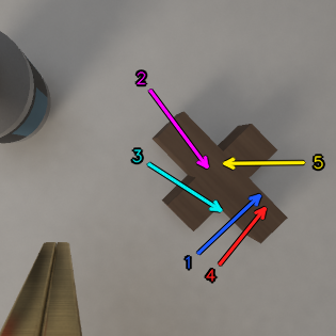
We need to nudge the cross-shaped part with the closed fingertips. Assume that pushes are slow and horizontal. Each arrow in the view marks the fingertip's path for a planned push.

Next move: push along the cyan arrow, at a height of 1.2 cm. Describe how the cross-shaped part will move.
It slides, and turns counterclockwise by about 45° (seen from above).
